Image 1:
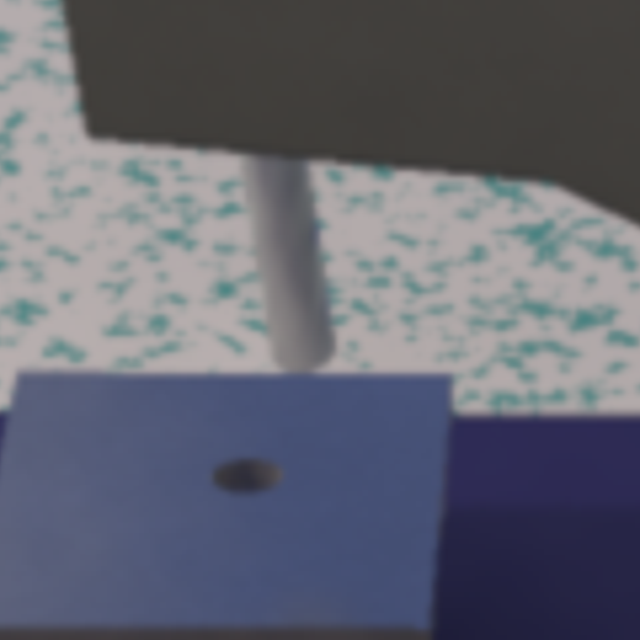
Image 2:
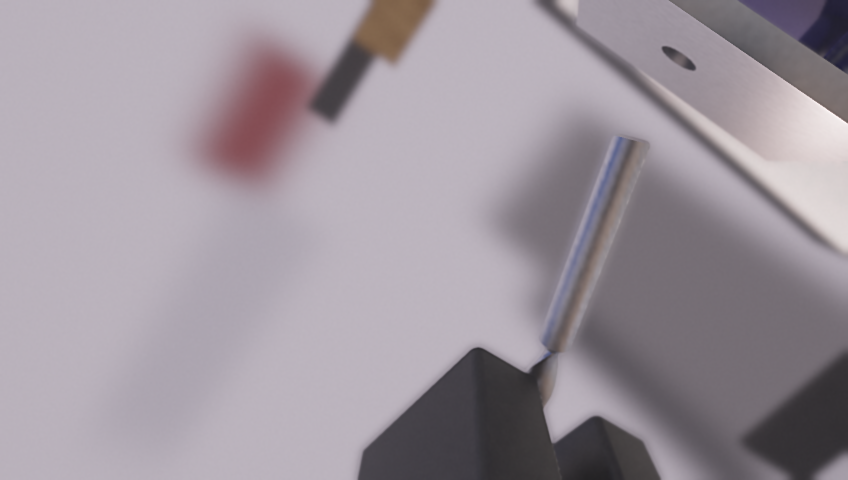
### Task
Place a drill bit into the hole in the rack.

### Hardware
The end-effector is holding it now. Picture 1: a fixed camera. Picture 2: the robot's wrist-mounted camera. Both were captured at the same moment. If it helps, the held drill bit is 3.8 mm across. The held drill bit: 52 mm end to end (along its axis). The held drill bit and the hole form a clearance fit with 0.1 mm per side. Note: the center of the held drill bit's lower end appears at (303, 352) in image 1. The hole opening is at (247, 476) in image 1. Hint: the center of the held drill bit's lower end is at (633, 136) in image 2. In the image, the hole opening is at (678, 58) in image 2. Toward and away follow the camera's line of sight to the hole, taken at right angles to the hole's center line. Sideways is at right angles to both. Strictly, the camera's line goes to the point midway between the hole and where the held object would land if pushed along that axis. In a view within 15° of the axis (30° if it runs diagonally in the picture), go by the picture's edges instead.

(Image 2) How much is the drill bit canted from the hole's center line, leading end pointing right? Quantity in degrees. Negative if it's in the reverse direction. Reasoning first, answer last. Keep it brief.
Leading end at (633, 136)
20 mm back along its center line: (563, 318)
If it were straight, that would be at (503, 287)
The difference has a component of 66.1 px right
At about 9.45 px/mm, that's 66.1 / 9.45 = 7.0 mm
Its back end leans asin(7.0 / 20) = 20° that way, so its leading end points left
So: -20
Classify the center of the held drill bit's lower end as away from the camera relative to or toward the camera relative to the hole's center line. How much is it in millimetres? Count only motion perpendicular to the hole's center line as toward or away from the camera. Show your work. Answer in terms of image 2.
Image 2: leading end at (633, 136), hole at (678, 58)
Image 1: leading end at (303, 352), hole at (247, 476)
Let g be the gap along the axis, d the offset away from image 2's camera, and s the offset to the right in image 2
s ≈ 1.5 mm
In image 2 it looks 7.5 mm out along the axis: 0.97 g + 0.25 d = 7.5
In image 1 it looks 3.4 mm across the axis (right is positive): -1.0 d - 0.03 s = 3.4
Solving: g = 8.6 mm, d = -3.4 mm
So: Toward, 3.4 mm
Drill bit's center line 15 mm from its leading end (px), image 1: (275, 170)
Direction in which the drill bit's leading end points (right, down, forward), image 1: [0.08, 0.72, 0.68]
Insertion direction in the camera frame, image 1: [0.02, 0.92, 0.39]
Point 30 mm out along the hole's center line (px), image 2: (490, 282)
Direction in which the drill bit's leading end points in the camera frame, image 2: [0.25, -0.92, -0.28]
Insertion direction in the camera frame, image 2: [0.58, -0.76, -0.29]
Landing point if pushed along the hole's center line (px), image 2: (699, 59)
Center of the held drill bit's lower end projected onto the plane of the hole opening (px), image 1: (307, 487)
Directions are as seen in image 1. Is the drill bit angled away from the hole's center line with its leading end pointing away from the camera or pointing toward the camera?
Away
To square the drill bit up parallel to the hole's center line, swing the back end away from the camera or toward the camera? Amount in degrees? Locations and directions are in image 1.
Away, 20°
